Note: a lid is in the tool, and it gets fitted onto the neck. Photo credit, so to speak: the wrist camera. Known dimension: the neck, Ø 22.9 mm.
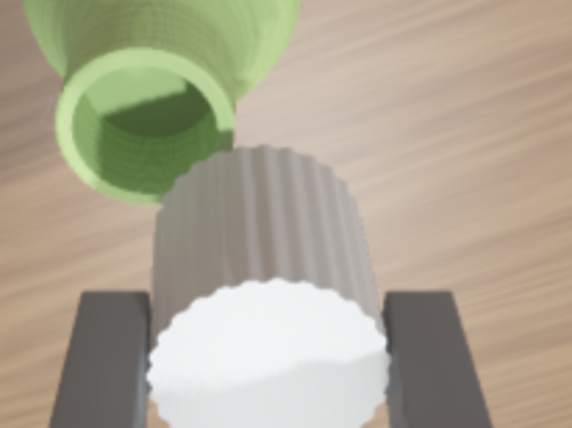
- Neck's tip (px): [145, 132]
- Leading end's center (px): [258, 236]
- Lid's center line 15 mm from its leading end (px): [263, 306]
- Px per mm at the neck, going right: 7.9
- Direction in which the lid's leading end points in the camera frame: [-0.03, -0.65, 0.76]
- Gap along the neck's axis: 5.7 mm
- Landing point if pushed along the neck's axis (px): [257, 211]
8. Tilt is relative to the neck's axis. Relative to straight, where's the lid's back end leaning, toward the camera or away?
It's leaning toward the camera.
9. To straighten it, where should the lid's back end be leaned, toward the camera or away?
It should be leaned away from the camera.
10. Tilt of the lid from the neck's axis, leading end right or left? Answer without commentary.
Left
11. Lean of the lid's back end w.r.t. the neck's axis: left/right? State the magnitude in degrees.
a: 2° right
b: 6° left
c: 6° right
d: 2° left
a
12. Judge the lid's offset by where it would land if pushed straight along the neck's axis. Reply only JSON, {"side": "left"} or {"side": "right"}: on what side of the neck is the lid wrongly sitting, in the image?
{"side": "right"}
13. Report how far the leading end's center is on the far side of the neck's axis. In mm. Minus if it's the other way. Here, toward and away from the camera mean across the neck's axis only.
11.3
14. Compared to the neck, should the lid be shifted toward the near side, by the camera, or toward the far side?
Toward the near side, 11.3 mm.
